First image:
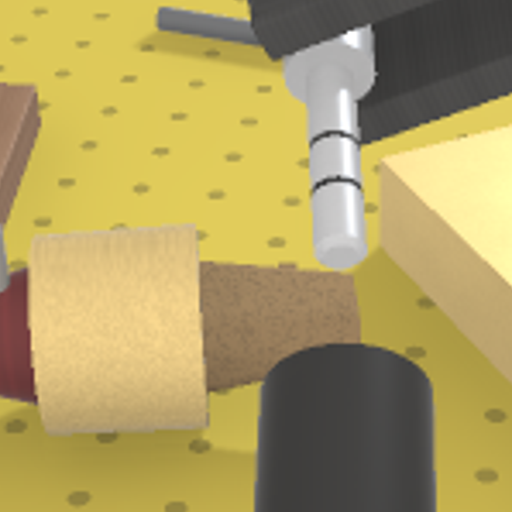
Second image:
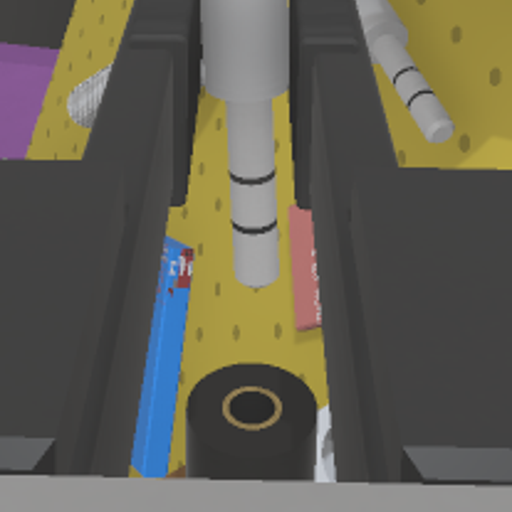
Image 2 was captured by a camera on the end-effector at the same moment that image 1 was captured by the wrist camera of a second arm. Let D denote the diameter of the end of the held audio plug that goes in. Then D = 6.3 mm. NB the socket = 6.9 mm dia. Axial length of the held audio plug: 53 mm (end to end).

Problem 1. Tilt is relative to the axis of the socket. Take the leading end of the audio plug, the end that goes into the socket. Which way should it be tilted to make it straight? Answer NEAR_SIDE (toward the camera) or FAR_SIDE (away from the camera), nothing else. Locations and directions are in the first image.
NEAR_SIDE

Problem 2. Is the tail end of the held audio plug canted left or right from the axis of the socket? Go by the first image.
Left

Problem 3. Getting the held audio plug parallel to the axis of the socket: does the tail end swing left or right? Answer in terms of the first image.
Right

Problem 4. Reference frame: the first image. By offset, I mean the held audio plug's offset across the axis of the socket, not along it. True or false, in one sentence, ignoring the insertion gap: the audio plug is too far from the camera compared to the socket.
True, it is too far from the camera.

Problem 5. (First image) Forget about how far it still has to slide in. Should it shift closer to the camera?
Yes

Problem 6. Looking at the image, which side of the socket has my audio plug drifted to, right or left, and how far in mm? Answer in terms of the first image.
Left, 1 mm

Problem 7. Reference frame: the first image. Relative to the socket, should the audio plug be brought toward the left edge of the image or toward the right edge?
It should be brought toward the right edge.
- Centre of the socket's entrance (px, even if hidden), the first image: (346, 396)
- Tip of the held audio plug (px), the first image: (341, 257)
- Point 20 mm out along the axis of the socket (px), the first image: (348, 259)
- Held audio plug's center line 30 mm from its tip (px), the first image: (329, 75)
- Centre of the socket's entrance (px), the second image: (252, 407)
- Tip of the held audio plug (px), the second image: (257, 279)
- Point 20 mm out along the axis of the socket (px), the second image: (254, 290)
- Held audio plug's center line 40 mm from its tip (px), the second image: (244, 14)
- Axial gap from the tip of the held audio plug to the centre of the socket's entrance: 21 mm
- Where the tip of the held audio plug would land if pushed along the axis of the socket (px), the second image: (254, 402)
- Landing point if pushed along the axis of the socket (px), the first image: (338, 400)

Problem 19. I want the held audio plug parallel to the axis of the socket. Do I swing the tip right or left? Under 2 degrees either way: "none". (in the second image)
Left

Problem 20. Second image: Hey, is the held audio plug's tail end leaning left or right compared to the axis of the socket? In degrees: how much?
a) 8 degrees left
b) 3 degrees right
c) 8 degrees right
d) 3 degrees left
d
